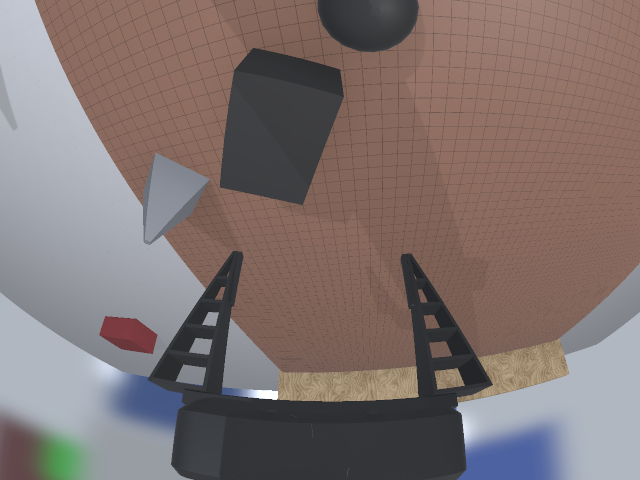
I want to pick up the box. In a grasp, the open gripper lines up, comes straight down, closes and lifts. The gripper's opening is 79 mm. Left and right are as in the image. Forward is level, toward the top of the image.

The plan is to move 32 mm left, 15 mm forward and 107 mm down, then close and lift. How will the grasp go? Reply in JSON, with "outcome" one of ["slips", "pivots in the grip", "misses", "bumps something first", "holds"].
{"outcome": "holds"}
